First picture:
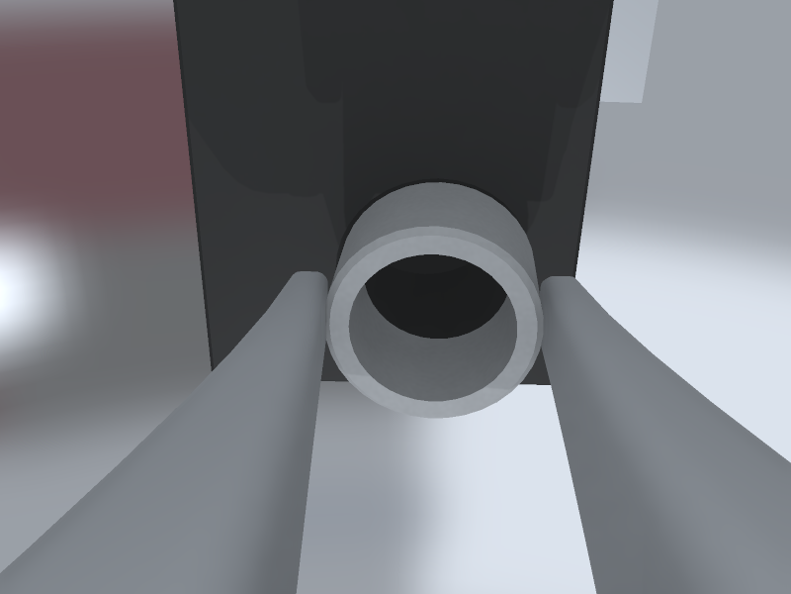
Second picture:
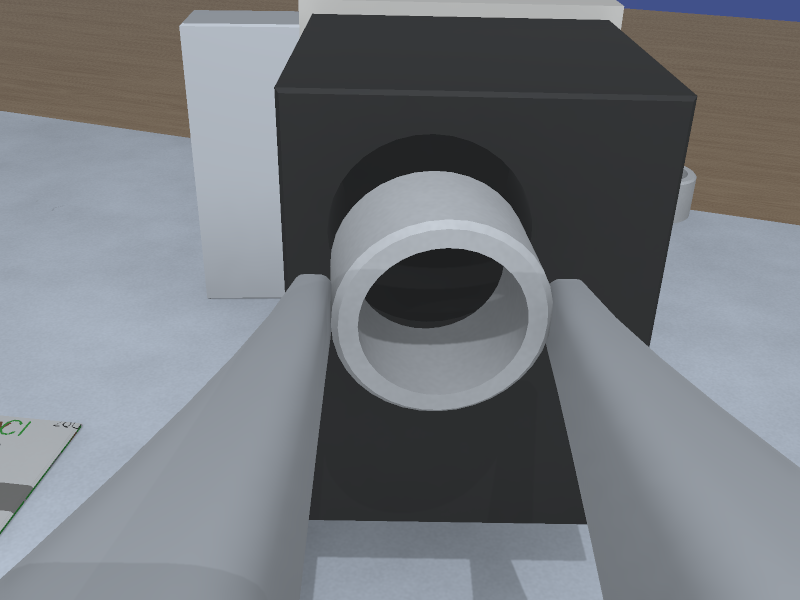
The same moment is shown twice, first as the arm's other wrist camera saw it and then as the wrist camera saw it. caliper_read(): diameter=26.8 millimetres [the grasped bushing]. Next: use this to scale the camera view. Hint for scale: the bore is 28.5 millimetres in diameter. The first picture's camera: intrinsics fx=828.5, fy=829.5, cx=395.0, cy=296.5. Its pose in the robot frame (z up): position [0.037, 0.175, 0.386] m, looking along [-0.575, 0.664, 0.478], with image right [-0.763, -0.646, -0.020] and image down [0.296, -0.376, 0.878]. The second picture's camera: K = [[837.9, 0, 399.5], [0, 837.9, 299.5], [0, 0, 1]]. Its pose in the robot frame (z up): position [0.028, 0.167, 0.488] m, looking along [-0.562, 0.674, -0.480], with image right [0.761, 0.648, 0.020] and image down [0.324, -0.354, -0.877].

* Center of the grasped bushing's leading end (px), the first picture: (436, 274)
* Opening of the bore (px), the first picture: (434, 271)
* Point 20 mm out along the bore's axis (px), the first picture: (440, 344)
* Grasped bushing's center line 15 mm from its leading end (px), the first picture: (432, 328)
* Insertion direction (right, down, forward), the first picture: [0.00, -0.48, 0.88]
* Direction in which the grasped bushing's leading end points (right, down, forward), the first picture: [0.08, -0.46, 0.89]
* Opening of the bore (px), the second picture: (429, 233)
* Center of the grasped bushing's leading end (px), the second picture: (429, 264)
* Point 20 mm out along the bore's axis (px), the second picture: (434, 302)
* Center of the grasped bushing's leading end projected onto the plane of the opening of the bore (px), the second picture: (428, 247)
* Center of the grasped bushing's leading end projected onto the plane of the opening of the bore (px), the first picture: (435, 258)
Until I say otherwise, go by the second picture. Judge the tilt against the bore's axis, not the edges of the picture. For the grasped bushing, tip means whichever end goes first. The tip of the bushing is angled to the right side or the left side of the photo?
It is angled to the left side.
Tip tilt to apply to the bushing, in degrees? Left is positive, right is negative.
-4.3°
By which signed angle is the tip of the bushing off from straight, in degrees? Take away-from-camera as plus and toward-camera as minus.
-1.6°
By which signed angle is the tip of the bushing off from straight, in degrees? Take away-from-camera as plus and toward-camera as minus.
-1.6°
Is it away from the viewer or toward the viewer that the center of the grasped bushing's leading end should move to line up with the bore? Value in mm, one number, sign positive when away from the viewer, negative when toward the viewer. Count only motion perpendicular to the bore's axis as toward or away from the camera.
-2.2
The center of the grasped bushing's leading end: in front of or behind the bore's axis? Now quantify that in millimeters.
Behind, 2.2 mm
